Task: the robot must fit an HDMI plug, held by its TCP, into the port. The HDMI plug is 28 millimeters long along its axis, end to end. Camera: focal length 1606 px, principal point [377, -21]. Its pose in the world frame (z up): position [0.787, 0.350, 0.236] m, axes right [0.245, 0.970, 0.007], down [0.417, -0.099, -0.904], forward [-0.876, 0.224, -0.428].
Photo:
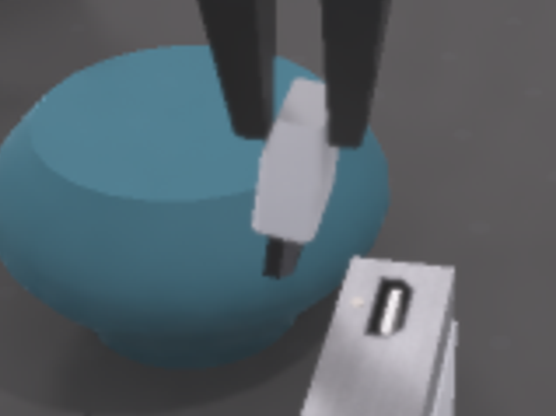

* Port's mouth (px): [390, 307]
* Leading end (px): [286, 253]
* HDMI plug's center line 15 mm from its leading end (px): [297, 175]
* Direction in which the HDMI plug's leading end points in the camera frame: [-0.14, 0.88, 0.45]
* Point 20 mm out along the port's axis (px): [391, 201]
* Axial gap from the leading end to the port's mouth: 7.2 mm
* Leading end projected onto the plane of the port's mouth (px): [287, 290]

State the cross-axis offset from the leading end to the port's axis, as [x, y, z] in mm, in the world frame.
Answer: [8.2, 15.1, 0.0]

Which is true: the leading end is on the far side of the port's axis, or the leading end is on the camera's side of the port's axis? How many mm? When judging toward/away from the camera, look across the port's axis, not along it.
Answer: 4.7 mm to the far side

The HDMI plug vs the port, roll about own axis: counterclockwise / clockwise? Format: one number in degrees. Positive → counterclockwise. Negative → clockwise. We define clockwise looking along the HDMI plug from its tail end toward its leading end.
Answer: 0

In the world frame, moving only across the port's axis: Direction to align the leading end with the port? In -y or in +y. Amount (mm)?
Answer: 15.1 mm +y

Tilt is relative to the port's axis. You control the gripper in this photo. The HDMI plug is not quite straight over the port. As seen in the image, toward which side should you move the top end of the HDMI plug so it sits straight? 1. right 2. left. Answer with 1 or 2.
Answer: 2

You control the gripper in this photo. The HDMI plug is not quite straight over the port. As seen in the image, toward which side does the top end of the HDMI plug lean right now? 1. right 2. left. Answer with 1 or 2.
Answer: 1

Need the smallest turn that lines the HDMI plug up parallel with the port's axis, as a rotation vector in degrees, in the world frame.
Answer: [7, -3, 0]
